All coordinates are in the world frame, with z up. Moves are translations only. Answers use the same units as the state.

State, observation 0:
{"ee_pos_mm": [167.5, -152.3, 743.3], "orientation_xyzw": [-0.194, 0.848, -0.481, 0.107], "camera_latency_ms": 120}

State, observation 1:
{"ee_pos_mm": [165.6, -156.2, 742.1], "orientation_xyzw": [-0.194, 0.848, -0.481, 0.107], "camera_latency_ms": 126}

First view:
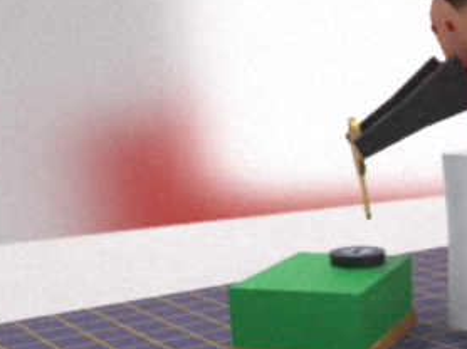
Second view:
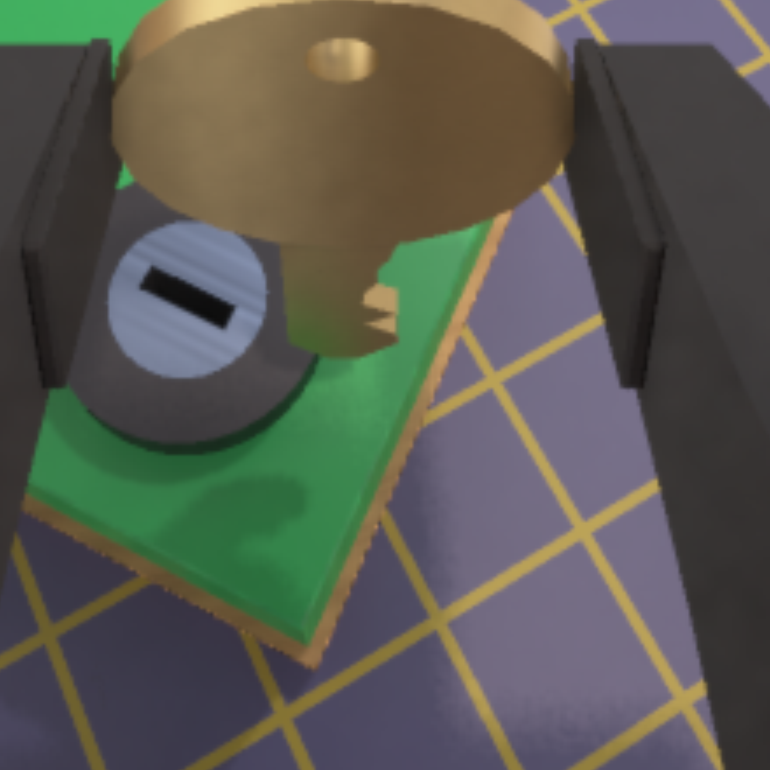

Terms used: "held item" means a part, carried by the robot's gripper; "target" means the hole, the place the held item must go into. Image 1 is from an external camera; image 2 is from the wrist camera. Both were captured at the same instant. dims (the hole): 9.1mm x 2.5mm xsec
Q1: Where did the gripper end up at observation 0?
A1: [167.5, -152.3, 743.3]

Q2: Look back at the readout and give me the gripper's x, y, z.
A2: [165.6, -156.2, 742.1]

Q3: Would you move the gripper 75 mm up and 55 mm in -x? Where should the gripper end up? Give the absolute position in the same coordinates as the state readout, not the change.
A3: [110.6, -156.2, 817.1]
